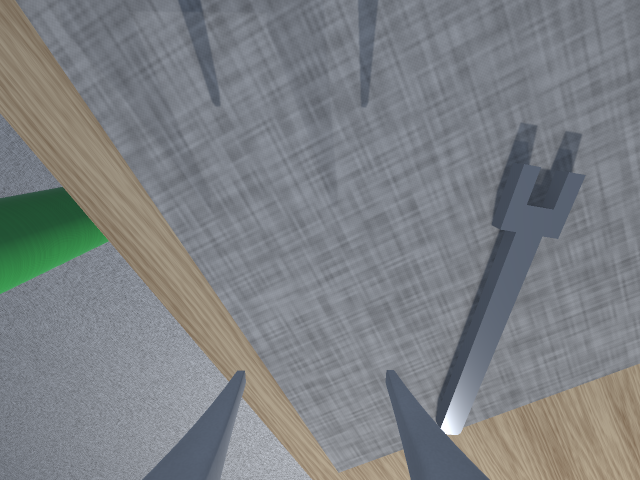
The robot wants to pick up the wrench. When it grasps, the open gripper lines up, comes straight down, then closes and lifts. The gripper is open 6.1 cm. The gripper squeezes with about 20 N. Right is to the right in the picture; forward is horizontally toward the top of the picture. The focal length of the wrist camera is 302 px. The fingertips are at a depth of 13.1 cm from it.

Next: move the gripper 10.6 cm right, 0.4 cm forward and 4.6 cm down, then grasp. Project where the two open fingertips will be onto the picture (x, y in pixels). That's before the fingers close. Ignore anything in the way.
(446, 310) and (550, 310)

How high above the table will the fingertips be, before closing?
0.5 cm

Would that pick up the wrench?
Yes.
